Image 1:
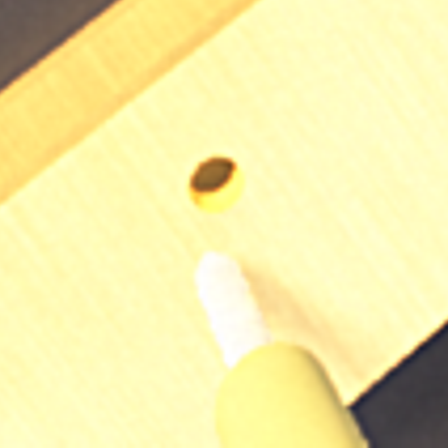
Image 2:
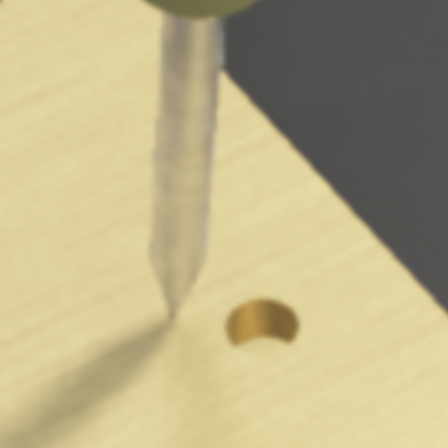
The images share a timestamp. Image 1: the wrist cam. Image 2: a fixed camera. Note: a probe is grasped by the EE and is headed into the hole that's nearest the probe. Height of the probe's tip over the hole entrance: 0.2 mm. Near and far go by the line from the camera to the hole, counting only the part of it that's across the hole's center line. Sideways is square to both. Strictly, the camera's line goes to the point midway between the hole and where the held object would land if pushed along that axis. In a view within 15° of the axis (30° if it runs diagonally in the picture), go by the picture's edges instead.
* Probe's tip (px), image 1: (208, 254)
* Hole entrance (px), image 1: (216, 184)
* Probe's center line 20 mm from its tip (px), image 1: (243, 335)
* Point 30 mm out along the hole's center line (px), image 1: (276, 336)
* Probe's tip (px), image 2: (173, 315)
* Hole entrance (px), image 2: (262, 326)
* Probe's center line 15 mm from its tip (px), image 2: (183, 173)
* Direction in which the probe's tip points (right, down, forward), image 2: [-0.09, 0.71, 0.70]
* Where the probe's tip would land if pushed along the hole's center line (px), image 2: (173, 316)
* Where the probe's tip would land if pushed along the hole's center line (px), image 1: (207, 253)

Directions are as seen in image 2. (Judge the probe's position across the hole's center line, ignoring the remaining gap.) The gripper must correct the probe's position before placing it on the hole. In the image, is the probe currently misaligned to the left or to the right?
To the left

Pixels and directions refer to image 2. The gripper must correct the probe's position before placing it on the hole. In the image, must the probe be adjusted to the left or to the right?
To the right

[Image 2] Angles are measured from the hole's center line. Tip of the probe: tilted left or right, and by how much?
Left by 5°

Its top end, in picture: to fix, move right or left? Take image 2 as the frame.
left

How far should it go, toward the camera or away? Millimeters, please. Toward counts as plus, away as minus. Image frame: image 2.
+1.5 mm

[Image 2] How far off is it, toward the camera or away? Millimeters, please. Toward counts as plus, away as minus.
-1.5 mm
